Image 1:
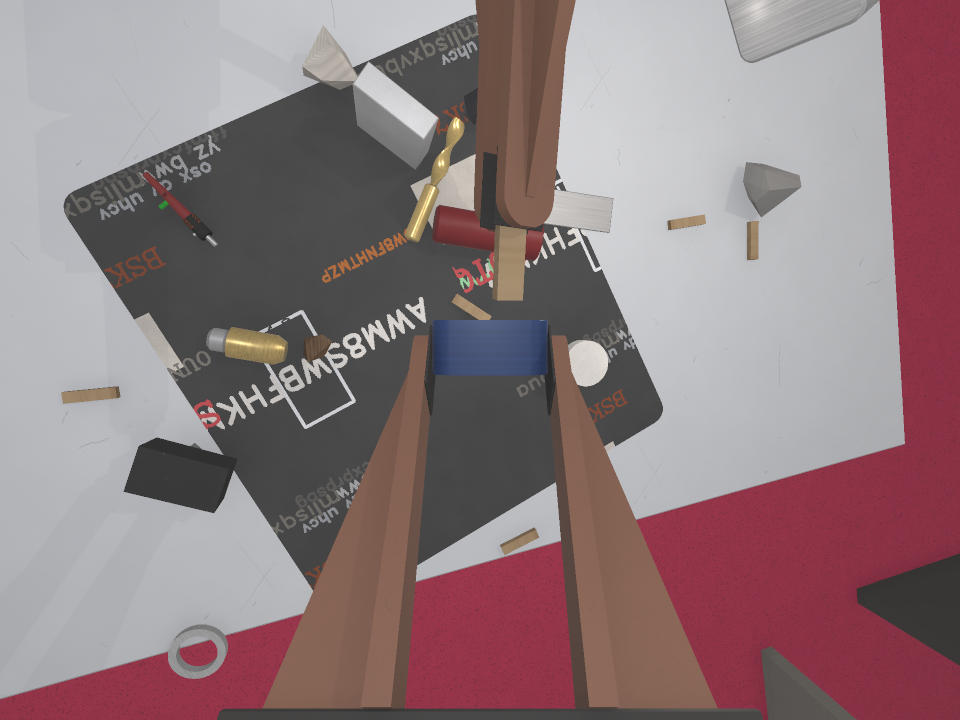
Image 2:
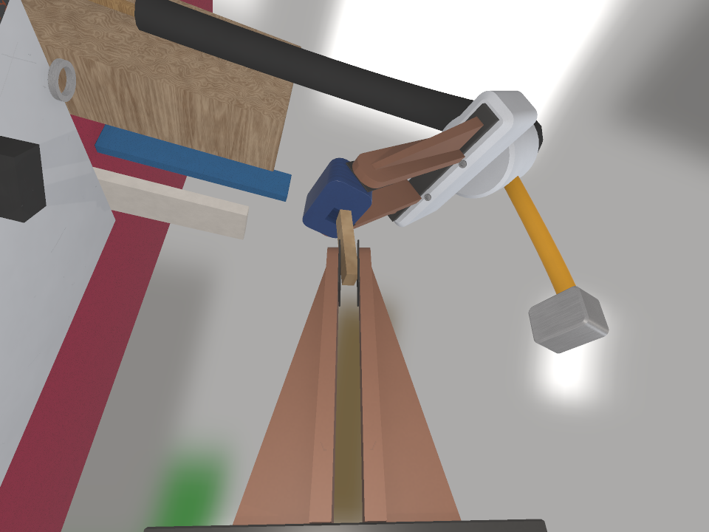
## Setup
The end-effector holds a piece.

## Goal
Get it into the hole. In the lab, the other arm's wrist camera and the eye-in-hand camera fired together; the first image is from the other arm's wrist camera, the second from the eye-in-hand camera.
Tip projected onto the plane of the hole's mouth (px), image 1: (507, 320)

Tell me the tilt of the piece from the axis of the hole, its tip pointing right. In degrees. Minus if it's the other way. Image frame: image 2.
-9

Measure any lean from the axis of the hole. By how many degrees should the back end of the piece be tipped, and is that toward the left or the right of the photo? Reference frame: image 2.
9°, toward the left.

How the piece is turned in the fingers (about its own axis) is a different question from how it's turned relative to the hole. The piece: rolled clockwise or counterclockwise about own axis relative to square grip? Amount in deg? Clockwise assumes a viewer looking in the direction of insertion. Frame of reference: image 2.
Clockwise, 14°
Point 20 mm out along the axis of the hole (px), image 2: (331, 248)

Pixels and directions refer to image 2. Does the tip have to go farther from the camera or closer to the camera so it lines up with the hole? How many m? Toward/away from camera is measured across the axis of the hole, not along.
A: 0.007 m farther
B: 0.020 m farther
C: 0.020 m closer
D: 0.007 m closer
A
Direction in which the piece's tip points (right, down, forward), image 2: [-0.11, -0.83, 0.55]
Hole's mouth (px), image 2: (335, 216)
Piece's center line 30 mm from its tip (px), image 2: (349, 271)
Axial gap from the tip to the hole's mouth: 0.006 m
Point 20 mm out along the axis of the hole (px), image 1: (481, 254)
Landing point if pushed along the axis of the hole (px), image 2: (344, 206)

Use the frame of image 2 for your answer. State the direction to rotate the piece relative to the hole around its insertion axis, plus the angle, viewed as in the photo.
clockwise, 16°

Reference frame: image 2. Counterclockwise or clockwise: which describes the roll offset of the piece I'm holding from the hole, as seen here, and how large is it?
Counterclockwise, 16°.
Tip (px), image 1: (507, 299)
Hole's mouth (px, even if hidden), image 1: (481, 320)
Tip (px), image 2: (343, 216)
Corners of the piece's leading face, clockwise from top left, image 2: (340, 209), (351, 210), (346, 222), (335, 221)

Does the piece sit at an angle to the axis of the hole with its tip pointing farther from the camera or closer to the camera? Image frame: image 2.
Closer
